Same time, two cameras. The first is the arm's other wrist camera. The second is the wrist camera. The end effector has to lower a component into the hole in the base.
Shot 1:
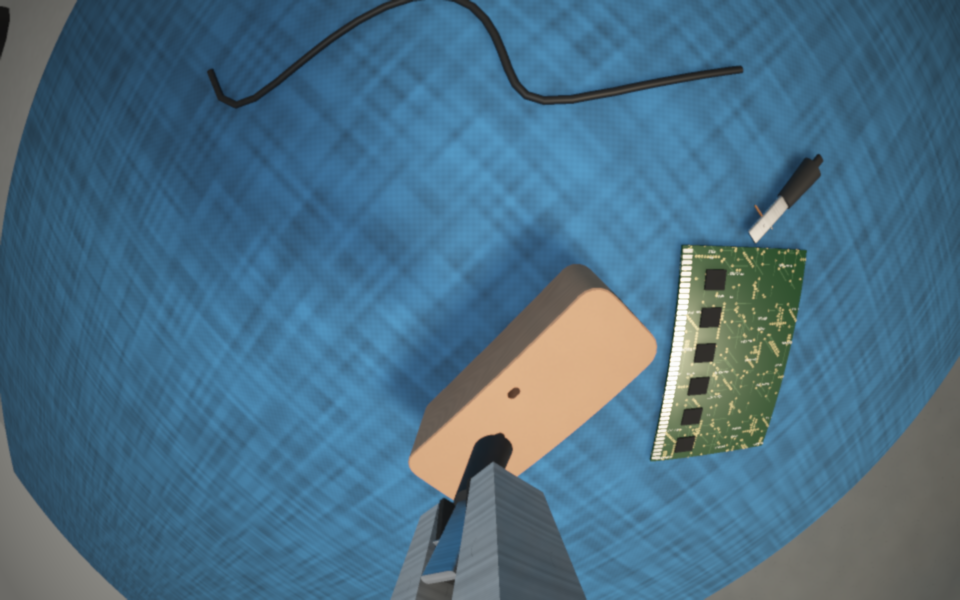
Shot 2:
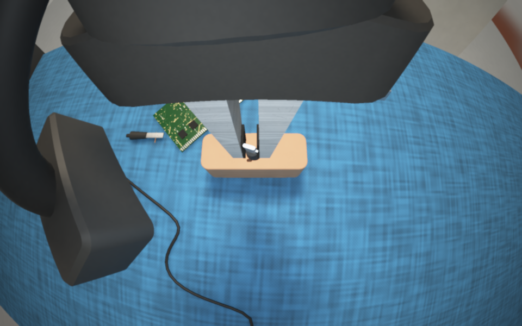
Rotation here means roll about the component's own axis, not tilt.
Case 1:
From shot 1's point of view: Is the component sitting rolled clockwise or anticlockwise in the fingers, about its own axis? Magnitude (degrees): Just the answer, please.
clockwise, 17°
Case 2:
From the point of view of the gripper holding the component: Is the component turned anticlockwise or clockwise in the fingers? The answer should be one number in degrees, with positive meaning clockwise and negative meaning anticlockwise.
17
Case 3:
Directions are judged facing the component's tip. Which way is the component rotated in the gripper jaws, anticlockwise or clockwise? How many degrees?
anticlockwise, 17°
